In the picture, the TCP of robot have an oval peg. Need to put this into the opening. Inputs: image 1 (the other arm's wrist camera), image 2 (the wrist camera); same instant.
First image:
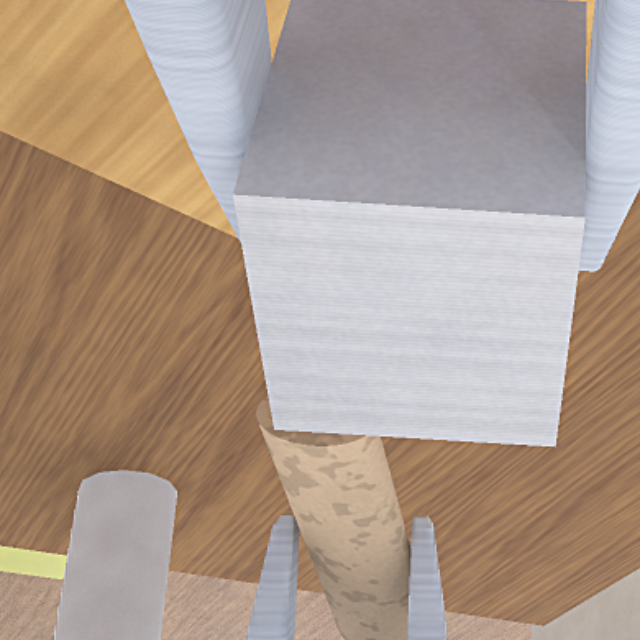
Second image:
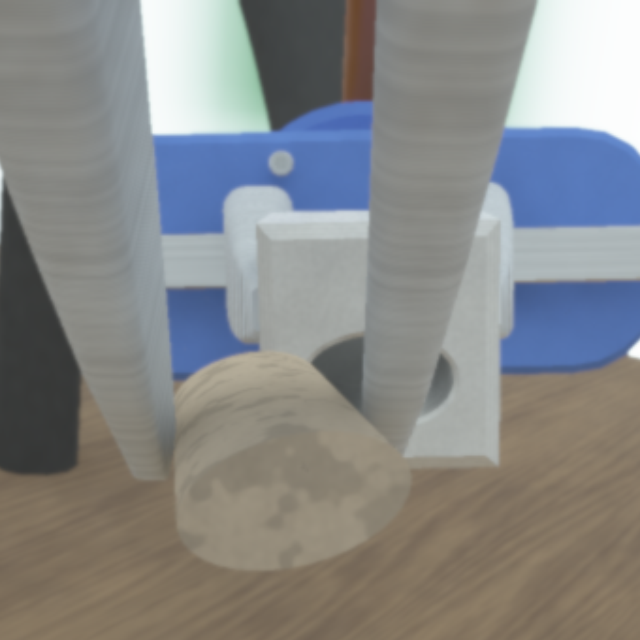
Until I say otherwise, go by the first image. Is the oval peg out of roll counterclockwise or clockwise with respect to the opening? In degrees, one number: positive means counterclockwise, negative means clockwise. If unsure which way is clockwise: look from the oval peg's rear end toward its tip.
12
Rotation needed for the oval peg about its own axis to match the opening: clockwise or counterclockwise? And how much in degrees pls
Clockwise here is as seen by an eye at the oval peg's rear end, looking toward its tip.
12° clockwise
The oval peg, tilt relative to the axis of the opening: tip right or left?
Left
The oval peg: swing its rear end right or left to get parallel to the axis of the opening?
Left
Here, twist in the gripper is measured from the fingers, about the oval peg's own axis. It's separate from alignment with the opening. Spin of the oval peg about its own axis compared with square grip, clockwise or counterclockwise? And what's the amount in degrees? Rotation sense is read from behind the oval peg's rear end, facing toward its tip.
15° counterclockwise
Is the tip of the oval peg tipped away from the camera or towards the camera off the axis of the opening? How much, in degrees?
4° away
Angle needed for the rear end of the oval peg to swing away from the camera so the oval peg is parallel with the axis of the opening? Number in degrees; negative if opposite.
4
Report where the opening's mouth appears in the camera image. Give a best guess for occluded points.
(430, 308)
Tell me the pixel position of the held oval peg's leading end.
(315, 416)
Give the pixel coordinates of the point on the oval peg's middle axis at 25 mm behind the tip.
(350, 522)
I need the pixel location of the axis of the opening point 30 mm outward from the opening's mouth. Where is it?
(431, 449)
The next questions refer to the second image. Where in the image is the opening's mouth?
(379, 381)
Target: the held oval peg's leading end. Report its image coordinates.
(246, 395)
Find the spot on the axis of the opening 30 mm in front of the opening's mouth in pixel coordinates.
(385, 428)
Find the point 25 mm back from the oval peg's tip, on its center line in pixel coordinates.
(262, 430)
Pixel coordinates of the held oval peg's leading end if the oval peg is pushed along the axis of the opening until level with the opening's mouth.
(258, 366)
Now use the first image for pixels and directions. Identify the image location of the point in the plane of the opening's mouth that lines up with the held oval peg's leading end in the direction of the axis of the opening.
(302, 314)
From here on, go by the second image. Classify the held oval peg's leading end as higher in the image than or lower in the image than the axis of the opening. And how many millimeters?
1.8 mm higher
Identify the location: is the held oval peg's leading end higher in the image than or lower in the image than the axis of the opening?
Higher
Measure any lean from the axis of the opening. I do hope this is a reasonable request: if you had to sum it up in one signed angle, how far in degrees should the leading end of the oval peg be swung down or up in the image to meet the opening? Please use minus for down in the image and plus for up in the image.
+2°
